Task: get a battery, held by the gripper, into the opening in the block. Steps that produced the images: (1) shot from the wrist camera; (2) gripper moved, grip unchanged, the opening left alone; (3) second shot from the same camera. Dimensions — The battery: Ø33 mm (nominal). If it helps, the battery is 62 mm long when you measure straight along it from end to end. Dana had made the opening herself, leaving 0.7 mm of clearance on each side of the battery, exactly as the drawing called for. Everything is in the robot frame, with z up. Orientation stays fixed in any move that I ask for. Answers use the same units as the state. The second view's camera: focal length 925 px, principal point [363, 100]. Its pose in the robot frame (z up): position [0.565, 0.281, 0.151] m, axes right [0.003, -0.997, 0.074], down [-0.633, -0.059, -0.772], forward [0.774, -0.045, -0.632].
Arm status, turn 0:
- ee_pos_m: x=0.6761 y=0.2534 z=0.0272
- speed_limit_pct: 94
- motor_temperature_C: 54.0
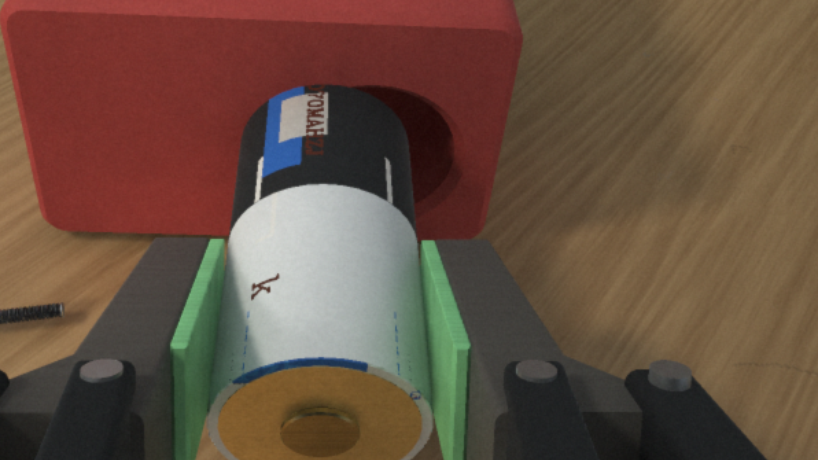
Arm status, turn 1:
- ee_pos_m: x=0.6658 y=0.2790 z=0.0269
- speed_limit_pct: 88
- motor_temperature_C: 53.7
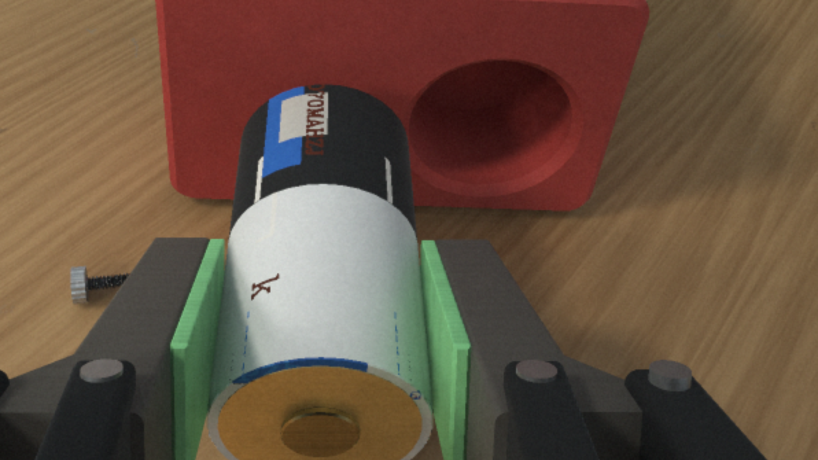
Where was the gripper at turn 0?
x=0.6761 y=0.2534 z=0.0272
